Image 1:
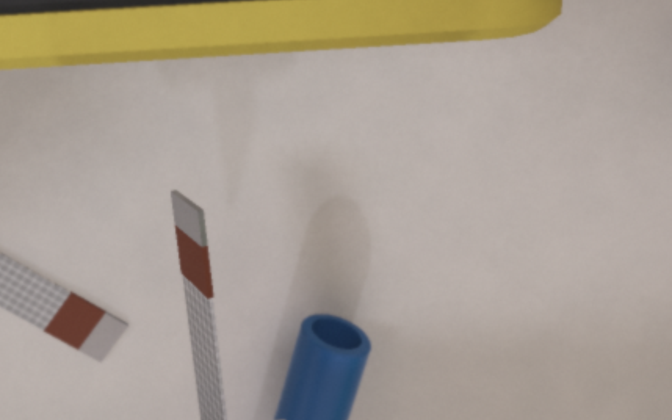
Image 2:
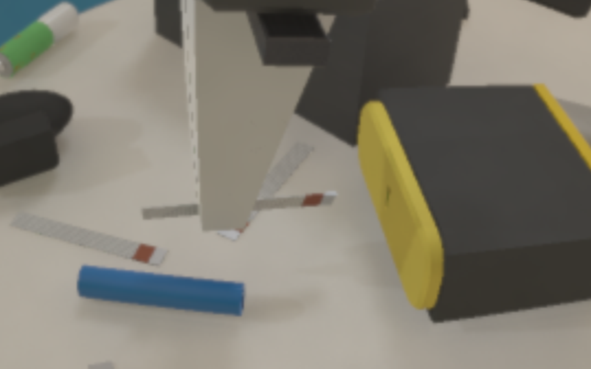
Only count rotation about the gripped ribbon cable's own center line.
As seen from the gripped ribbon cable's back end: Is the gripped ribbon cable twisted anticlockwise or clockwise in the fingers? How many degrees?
21 deg clockwise

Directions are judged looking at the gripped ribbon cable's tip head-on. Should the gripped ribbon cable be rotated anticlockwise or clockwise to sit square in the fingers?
clockwise

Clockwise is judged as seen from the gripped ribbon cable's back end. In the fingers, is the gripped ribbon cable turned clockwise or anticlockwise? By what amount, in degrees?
21 deg clockwise
